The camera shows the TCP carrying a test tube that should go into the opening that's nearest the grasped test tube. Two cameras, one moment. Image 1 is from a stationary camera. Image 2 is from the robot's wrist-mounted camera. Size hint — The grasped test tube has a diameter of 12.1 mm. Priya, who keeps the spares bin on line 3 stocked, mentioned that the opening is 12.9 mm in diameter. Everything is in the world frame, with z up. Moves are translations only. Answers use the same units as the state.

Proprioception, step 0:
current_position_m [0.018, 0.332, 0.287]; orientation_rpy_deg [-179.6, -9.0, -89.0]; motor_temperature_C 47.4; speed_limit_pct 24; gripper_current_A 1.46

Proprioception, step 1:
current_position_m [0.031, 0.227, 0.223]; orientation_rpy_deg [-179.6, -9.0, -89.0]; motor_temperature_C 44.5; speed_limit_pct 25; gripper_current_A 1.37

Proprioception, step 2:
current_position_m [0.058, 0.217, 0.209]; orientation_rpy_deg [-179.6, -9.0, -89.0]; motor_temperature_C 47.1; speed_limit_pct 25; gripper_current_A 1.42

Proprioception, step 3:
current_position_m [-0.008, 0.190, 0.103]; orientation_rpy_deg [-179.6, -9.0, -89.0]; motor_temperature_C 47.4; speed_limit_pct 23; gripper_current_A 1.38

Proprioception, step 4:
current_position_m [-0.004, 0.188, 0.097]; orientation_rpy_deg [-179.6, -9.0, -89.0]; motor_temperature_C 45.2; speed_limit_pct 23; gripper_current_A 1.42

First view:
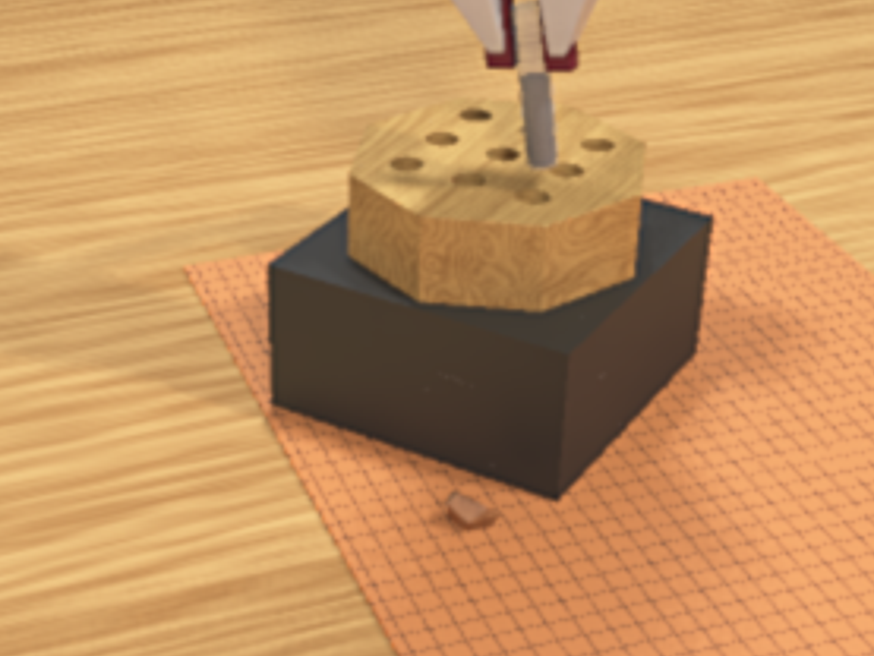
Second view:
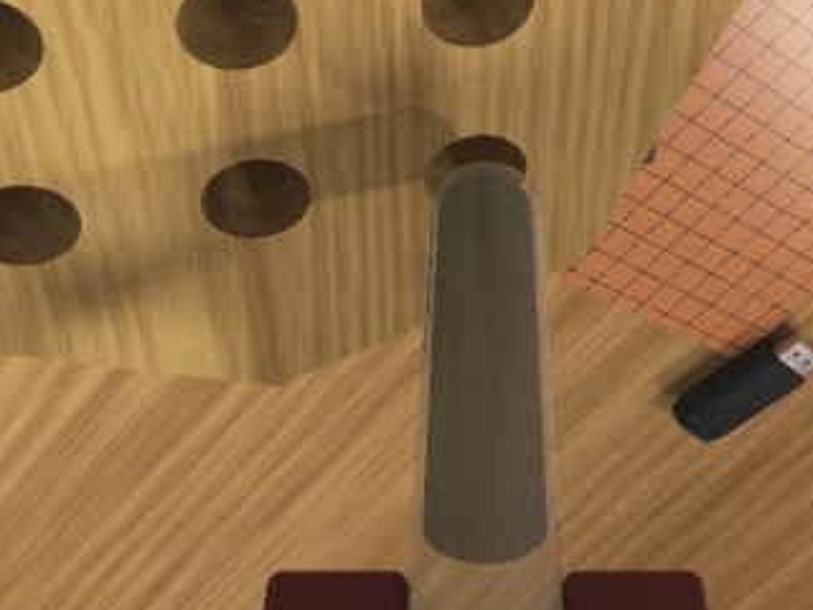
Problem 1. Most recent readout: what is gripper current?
1.42 A

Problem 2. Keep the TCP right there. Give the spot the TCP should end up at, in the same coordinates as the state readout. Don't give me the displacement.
[-0.004, 0.188, 0.097]
